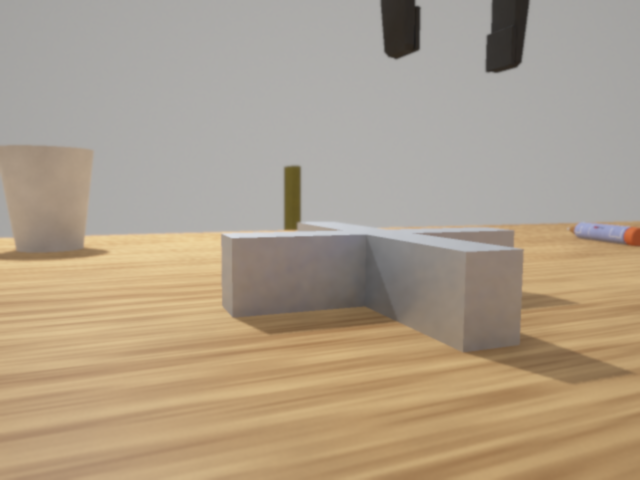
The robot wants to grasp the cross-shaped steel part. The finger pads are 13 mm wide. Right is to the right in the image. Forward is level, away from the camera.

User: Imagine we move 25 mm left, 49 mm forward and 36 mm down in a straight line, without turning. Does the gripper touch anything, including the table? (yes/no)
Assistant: no
